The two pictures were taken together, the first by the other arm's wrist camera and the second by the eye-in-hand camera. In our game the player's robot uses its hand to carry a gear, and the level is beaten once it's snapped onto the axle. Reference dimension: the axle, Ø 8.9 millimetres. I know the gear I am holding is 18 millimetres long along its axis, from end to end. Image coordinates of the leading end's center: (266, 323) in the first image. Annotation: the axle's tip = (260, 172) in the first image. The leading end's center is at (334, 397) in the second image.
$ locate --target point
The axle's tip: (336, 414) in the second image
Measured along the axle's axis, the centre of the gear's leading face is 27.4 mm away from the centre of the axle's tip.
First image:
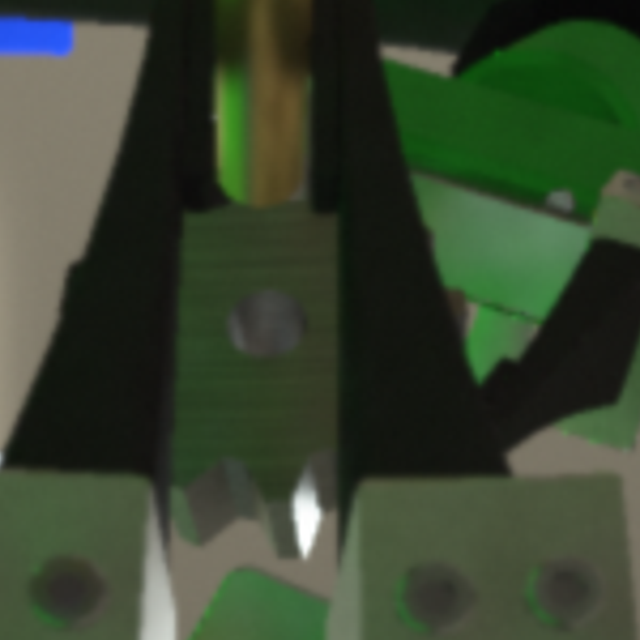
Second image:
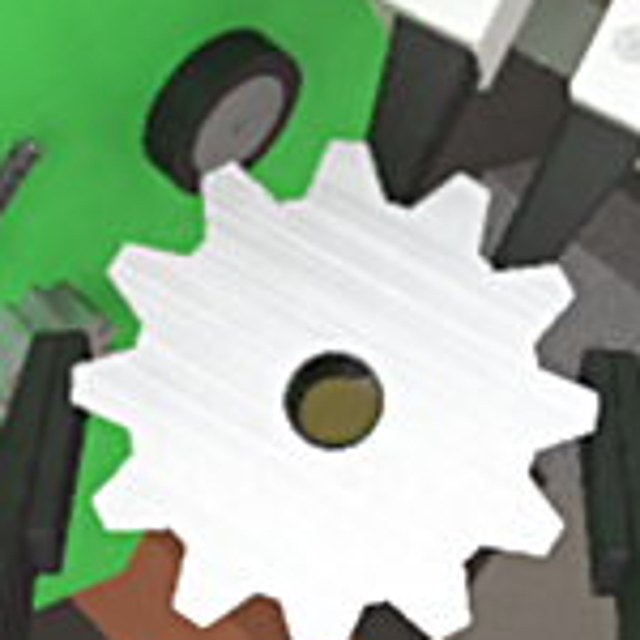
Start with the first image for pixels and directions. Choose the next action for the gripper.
Swing the gear's rear end 6 degrees to the left, pivoting on its leading end. Move the gear 1.1 mm to the left and 3.1 mm further from the camera. Then push it straight on.
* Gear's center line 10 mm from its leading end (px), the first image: (273, 363)
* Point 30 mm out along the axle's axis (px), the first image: (258, 311)
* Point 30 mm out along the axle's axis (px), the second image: (308, 418)
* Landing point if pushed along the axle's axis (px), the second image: (356, 396)
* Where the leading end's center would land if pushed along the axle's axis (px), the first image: (270, 196)
